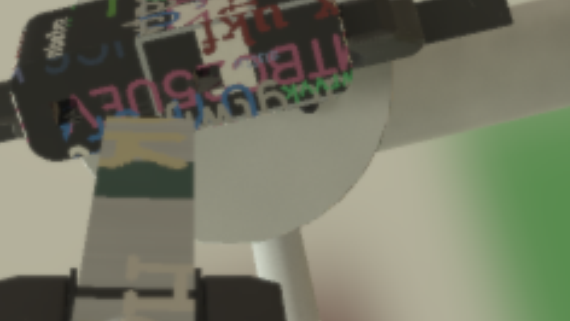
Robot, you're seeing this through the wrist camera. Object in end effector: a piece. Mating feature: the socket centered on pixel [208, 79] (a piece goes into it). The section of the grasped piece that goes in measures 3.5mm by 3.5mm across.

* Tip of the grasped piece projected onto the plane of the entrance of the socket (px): (151, 63)
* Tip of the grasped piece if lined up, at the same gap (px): (213, 145)
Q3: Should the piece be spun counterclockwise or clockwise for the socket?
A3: Counterclockwise
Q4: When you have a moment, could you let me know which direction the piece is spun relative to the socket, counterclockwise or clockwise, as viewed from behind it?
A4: Clockwise
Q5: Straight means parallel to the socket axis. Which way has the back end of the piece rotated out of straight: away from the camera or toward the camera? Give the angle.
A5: Toward the camera, 6°
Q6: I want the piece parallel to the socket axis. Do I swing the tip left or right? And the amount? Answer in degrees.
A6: Left, 1°
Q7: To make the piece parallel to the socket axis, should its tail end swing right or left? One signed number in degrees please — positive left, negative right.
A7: -1
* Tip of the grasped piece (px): (150, 128)
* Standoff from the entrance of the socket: 17.8 mm
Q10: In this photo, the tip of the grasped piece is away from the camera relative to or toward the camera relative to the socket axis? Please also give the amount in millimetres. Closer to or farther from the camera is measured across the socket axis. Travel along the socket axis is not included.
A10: Toward, 2.8 mm
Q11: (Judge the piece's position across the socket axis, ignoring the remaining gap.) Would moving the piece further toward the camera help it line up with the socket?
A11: No
